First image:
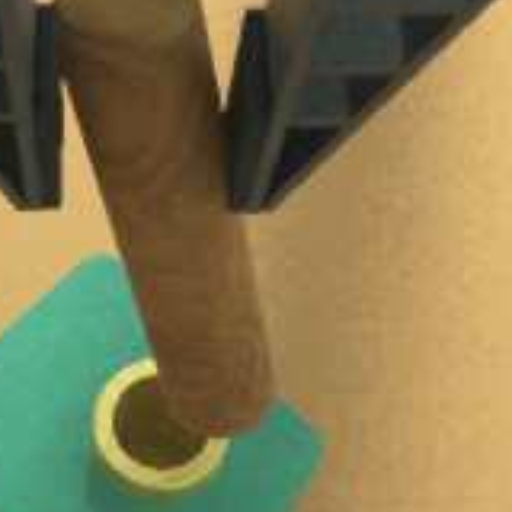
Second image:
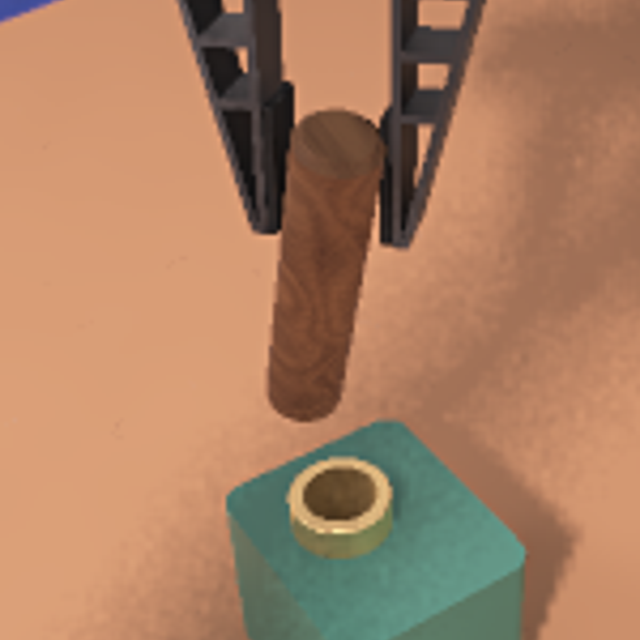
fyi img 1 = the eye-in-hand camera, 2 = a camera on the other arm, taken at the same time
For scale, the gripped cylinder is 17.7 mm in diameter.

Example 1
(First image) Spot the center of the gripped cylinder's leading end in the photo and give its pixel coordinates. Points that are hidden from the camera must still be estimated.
(223, 397)
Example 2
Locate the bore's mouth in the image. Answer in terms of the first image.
(161, 421)
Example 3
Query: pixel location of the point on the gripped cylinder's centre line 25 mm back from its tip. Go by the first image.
(199, 306)
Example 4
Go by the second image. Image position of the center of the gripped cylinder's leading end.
(303, 394)
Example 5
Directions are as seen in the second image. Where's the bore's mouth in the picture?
(340, 493)
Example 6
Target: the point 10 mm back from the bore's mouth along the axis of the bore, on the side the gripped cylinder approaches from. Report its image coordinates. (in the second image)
(337, 463)
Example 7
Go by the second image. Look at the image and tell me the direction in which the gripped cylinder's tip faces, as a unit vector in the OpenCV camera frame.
[-0.13, 0.61, 0.78]
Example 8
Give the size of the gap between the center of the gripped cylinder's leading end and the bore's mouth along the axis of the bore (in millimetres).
26
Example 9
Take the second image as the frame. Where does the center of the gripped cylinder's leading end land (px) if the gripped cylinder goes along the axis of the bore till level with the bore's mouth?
(310, 473)
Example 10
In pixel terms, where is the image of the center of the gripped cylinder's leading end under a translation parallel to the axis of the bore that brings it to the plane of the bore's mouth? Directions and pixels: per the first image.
(210, 448)
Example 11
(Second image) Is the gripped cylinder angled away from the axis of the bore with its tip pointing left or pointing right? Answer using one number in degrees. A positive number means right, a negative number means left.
-8
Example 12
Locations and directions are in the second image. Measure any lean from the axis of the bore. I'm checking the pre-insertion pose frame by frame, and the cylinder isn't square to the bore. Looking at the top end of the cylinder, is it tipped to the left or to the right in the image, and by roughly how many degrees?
To the right, about 8°
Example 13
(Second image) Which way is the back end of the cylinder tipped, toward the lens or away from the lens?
Toward the lens
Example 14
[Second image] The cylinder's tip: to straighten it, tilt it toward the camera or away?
Toward, by 15°.
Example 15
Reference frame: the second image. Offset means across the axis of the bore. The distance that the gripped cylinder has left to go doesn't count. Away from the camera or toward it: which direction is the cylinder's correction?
Toward the camera.
